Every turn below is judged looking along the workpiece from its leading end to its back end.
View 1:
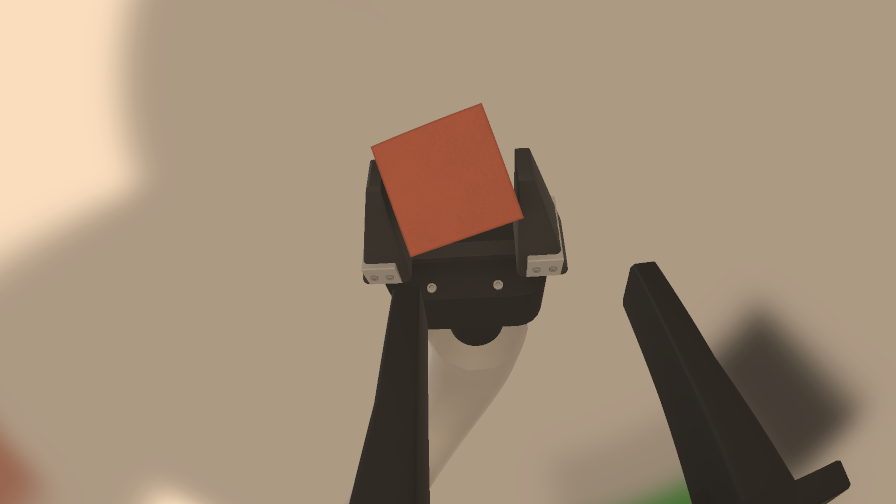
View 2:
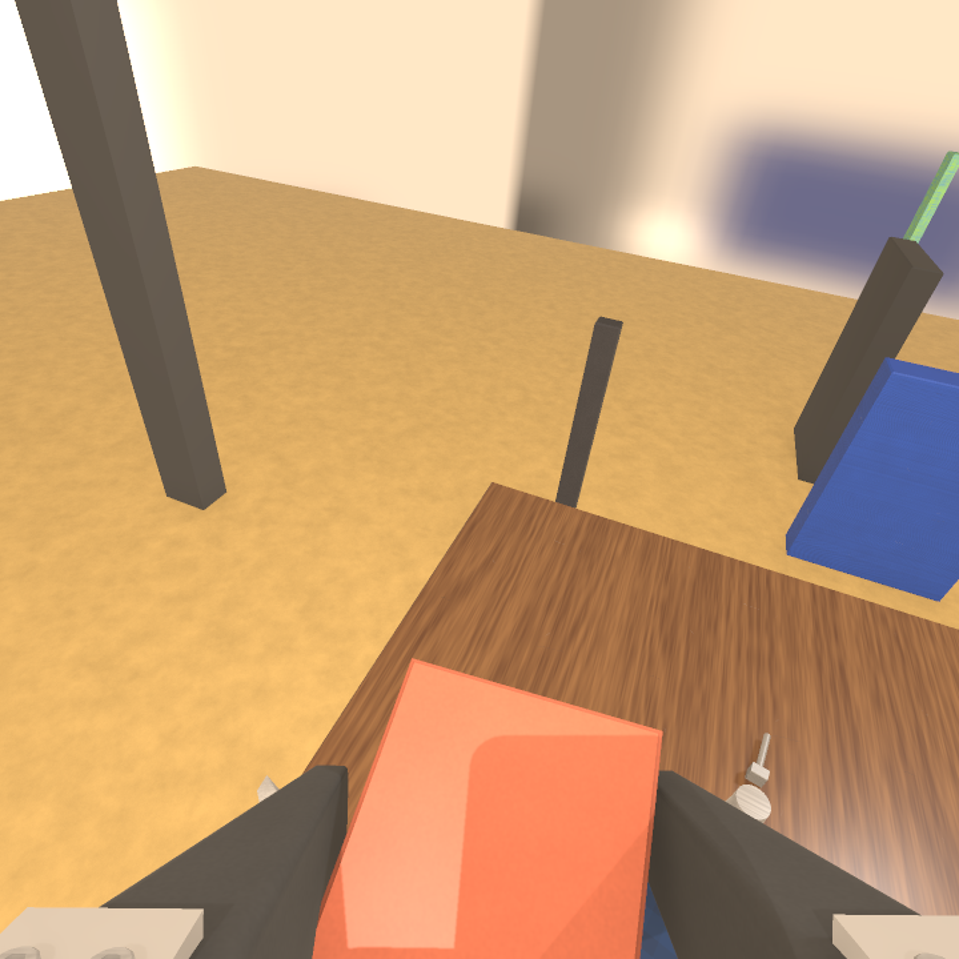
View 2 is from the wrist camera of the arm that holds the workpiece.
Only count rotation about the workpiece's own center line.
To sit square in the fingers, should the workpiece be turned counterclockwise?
no

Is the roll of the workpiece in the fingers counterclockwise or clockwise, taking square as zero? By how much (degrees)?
counterclockwise, 16 deg
